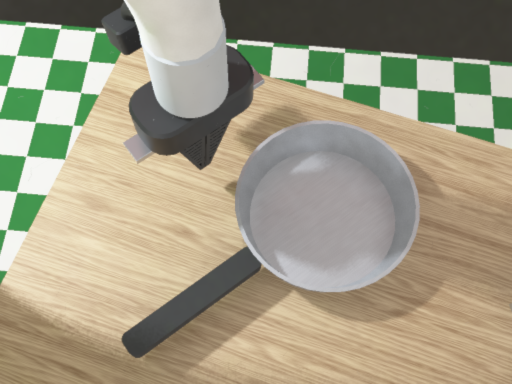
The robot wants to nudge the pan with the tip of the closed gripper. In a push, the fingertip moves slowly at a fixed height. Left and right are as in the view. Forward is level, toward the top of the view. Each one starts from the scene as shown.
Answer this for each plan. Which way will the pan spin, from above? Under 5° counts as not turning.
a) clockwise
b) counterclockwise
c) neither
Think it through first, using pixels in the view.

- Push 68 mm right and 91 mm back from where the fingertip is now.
Center of mass: [316, 217]
Path: [203, 165] to [279, 259]
Looking along the push, its line passes 57 mm right of the center of mass.
Pushing on the right turns it counterclockwise.
Answer: b

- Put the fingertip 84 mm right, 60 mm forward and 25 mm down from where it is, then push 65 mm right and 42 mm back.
Center of mass: [316, 217]
Path: [291, 122] to [358, 160]
Looking along the push, its line passes 76 mm left of the center of mass.
Pushing on the left turns it clockwise.
Answer: a

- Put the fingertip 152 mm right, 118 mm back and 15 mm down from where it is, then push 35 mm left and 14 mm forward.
Center of mass: [316, 217]
Path: [374, 295] to [333, 280]
Looking along the push, its line passes 52 mm left of the center of mass.
Pushing on the left turns it clockwise.
Answer: a

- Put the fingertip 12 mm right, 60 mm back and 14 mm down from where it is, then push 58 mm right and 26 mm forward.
Center of mass: [316, 217]
Path: [215, 231] to [279, 205]
Looking along the push, its line passes 23 mm left of the center of mass.
Pushing on the left turns it clockwise.
Answer: a
